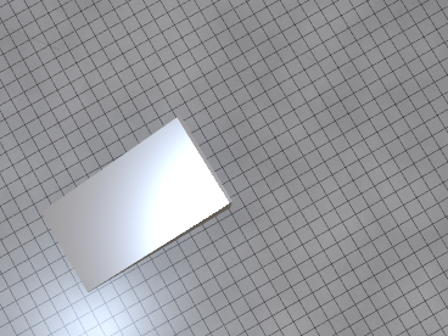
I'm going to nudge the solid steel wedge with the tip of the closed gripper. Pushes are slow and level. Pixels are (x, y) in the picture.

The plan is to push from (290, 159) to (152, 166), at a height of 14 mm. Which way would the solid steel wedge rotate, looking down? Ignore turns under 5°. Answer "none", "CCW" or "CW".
CCW
